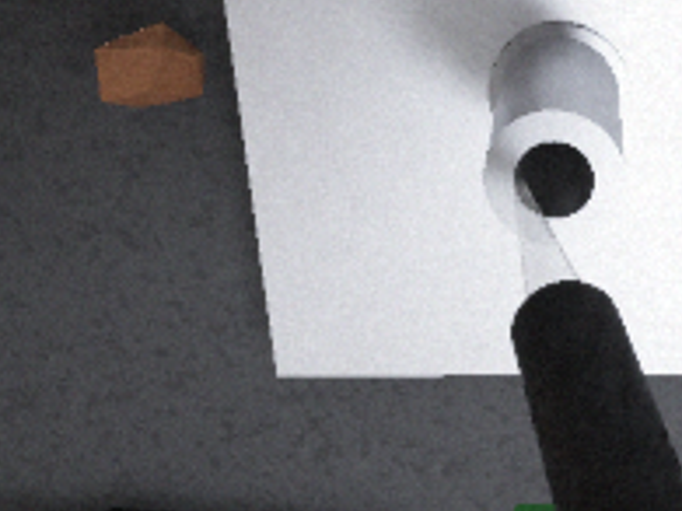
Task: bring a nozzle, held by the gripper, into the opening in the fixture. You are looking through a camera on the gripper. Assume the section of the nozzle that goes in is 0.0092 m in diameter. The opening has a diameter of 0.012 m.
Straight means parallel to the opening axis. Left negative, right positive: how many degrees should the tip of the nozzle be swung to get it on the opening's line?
11°

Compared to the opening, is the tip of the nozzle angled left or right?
Left.

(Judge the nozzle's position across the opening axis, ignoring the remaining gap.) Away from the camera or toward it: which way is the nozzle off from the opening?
away

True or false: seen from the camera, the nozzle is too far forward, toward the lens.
False

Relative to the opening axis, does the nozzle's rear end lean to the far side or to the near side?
far side

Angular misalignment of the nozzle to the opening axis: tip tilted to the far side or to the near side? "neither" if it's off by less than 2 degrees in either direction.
near side
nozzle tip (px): (519, 185)
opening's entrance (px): (554, 180)
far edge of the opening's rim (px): (550, 218)
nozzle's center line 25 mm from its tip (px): (544, 263)
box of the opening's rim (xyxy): [513, 141, 594, 218]
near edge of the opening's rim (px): (558, 141)
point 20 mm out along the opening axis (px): (550, 231)
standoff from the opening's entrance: 0.12 cm
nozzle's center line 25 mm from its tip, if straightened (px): (510, 251)
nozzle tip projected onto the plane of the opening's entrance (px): (519, 183)
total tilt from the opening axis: 11 degrees
